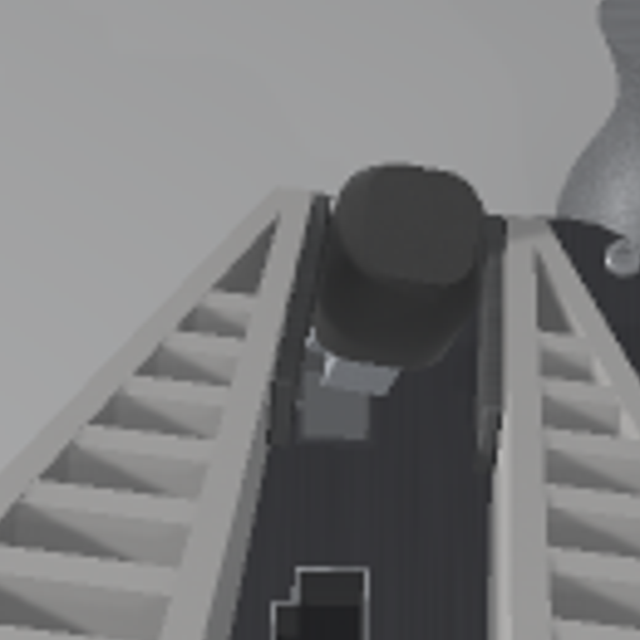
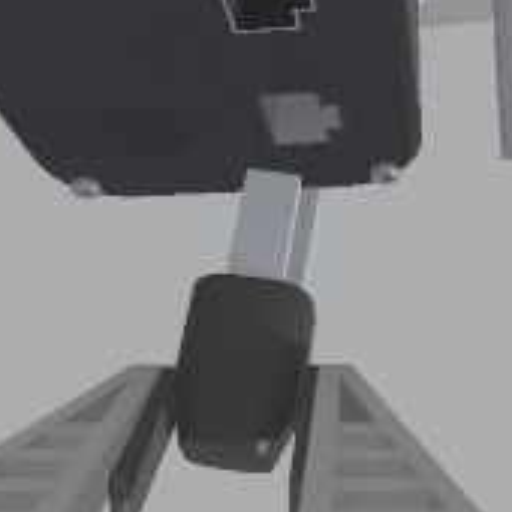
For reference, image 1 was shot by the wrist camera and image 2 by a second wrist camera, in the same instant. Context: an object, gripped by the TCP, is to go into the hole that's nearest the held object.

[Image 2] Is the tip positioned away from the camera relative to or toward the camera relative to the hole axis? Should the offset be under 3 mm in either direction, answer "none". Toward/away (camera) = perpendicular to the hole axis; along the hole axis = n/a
none
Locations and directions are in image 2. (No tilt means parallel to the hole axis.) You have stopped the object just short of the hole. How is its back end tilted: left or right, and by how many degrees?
Left, 8°
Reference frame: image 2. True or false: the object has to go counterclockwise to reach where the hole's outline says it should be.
True.
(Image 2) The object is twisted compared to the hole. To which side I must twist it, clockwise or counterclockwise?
Counterclockwise
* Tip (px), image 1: (360, 337)
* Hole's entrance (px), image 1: (336, 382)
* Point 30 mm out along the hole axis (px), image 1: (341, 281)
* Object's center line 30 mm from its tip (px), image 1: (411, 241)
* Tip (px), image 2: (277, 193)
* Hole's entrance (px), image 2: (294, 119)
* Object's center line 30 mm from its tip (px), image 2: (234, 417)
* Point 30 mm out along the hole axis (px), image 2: (289, 338)
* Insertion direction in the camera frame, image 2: [-0.01, -0.93, 0.37]
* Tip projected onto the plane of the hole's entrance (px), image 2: (279, 126)
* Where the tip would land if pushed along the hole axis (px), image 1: (357, 368)
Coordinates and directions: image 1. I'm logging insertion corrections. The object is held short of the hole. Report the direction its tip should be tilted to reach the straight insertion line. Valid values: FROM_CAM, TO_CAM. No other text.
TO_CAM
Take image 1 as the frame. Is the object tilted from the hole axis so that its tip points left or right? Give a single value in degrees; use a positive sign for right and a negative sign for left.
-8
